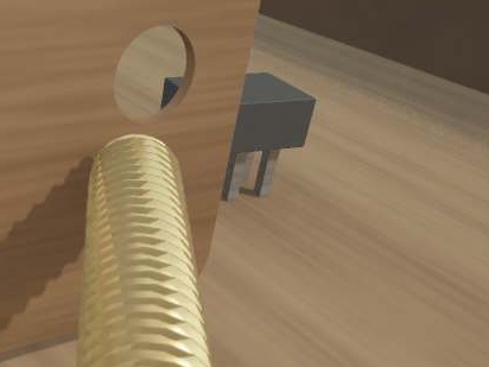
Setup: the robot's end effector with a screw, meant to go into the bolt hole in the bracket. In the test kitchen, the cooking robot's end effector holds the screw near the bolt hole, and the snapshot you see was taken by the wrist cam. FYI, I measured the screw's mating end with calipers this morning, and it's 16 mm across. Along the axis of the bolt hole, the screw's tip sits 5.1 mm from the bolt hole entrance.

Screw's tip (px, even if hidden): (134, 174)
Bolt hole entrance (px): (155, 76)
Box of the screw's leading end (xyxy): [93, 135, 176, 211]
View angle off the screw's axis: 26°
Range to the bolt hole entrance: 12.7 cm
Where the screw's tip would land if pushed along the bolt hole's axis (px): (118, 163)

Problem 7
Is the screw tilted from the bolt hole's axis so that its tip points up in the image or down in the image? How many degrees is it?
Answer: Up, 17°

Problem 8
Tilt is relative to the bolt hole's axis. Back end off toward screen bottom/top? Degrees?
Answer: Toward screen bottom, 17°

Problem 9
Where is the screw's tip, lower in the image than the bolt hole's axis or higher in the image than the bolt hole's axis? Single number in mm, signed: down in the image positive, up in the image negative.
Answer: 15.8

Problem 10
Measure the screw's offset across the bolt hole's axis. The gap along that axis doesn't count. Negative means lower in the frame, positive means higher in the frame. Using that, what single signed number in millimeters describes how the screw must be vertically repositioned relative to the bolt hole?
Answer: +15.8 mm

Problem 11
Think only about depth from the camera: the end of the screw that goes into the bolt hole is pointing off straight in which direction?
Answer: Away from the camera

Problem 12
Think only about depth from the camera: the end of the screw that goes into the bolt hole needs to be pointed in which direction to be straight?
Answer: Toward the camera
